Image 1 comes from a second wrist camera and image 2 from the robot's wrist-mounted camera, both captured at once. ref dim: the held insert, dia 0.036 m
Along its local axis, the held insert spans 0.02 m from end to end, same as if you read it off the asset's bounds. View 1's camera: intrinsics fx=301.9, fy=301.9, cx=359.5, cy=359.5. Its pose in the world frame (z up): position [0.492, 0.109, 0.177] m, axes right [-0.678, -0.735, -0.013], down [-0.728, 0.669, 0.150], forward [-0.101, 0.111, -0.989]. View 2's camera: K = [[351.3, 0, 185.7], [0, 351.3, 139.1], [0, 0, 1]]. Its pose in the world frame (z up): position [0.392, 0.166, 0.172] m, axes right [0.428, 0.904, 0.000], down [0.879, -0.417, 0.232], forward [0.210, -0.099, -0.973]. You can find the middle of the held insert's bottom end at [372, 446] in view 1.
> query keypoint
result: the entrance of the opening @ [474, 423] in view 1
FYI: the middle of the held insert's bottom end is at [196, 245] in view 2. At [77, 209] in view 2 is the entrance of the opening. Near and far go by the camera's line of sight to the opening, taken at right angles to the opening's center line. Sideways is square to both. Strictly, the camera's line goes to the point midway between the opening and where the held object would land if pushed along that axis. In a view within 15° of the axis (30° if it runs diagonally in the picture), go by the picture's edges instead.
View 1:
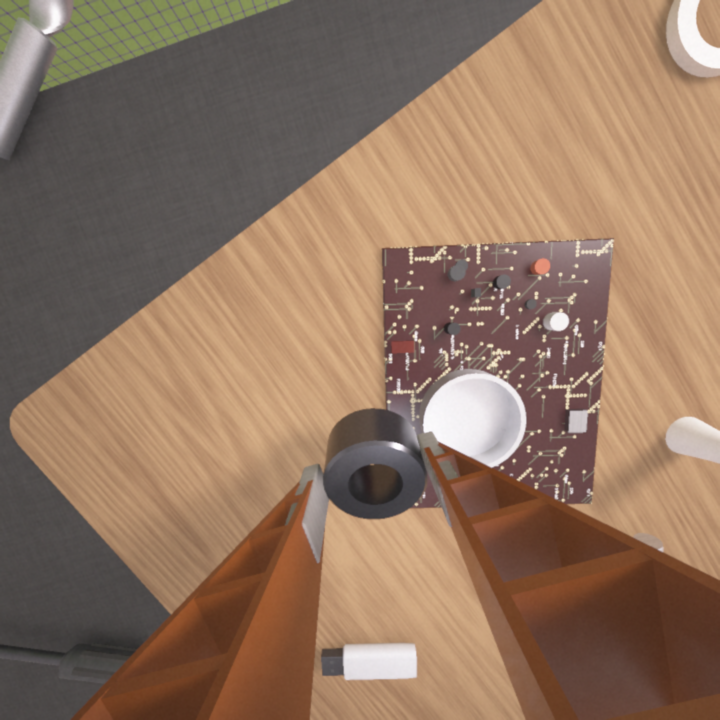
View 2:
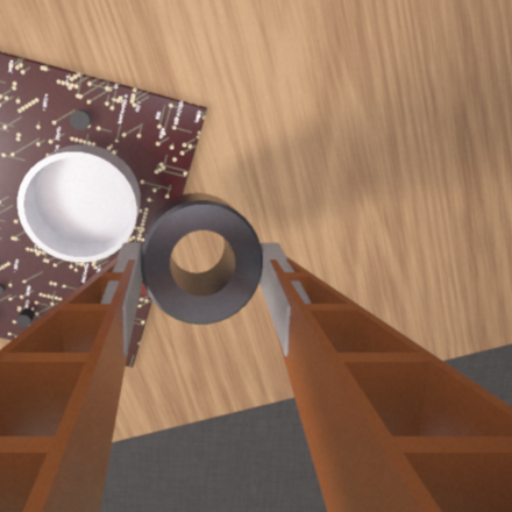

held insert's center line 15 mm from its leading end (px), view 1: [374, 474]
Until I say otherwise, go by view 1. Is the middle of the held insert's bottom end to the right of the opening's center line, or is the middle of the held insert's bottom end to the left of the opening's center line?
left
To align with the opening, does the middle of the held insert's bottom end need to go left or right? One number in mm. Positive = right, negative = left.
+42.0
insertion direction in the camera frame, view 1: [0.01, -0.15, 0.99]
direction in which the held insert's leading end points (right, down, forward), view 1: [-0.01, -0.41, 0.91]
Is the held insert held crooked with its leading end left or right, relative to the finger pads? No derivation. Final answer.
right
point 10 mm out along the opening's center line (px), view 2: [68, 221]
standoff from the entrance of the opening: 11.4 mm
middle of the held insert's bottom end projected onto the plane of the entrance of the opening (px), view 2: [196, 229]
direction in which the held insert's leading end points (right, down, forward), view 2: [-0.05, 0.03, 1.00]
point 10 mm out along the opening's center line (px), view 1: [483, 432]
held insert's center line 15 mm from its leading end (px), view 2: [201, 258]
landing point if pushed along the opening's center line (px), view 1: [371, 434]
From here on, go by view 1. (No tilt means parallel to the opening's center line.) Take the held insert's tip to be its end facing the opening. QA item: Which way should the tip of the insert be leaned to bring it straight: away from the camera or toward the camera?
The tip should be leaned 14.6° away from the camera.
